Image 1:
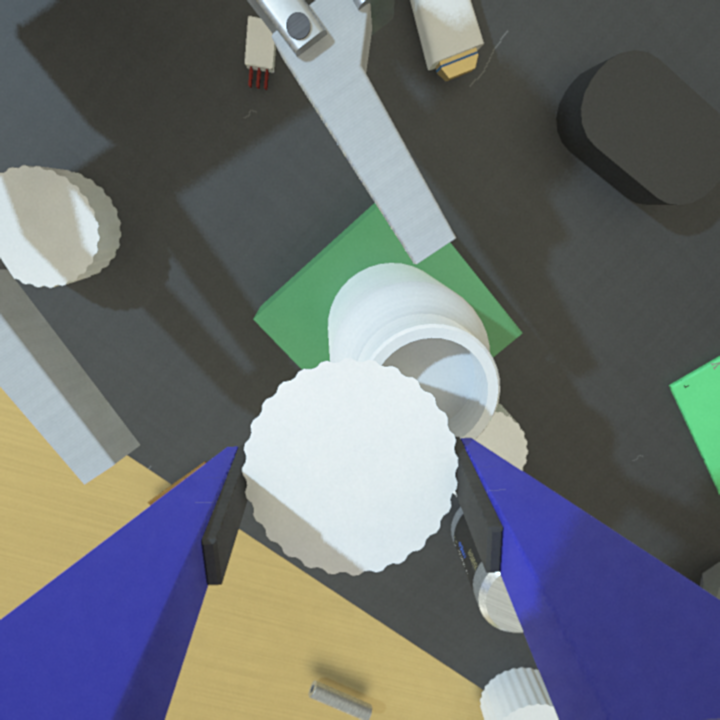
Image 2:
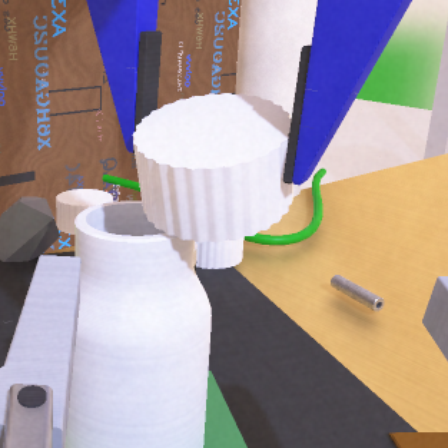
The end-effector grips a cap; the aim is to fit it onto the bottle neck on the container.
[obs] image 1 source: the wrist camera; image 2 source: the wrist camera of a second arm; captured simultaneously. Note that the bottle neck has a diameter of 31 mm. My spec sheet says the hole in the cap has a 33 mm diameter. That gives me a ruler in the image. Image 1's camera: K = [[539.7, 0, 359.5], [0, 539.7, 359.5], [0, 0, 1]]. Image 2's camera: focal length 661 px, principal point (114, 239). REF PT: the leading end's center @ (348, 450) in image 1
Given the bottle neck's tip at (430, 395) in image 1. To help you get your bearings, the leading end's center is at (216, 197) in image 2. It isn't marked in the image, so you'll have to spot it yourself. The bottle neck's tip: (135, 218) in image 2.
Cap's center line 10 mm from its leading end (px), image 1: (350, 457)
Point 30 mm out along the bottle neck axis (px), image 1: (466, 458)
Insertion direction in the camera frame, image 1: [-0.07, -0.28, 0.96]
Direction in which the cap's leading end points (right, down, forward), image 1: [-0.05, 0.03, 1.00]
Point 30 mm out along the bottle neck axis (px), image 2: (136, 100)
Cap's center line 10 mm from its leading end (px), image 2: (213, 163)
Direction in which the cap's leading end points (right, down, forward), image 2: [0.15, 0.80, 0.59]
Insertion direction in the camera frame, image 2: [0.00, 0.93, 0.36]
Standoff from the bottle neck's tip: 6 mm
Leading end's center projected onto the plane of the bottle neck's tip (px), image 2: (214, 221)
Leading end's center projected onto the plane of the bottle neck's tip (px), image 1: (347, 437)
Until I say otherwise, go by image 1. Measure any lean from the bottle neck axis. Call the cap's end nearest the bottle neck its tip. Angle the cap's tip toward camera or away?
toward
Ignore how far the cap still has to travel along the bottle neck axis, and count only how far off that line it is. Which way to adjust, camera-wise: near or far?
Near.
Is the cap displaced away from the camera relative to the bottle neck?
Yes
